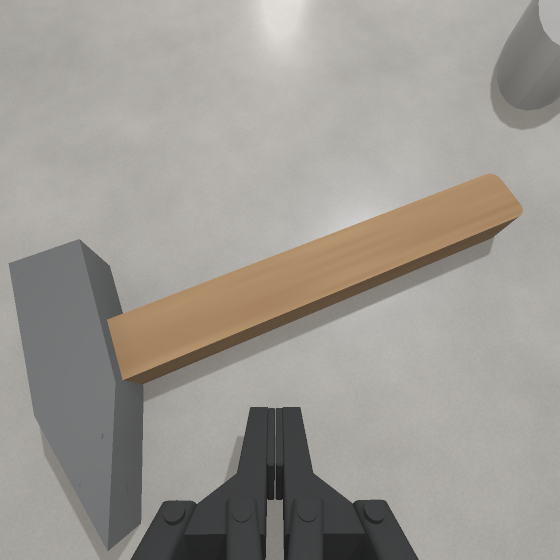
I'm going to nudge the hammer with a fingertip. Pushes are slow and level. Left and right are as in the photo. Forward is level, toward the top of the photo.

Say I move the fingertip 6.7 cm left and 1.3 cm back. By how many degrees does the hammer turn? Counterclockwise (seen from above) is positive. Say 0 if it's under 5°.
-34
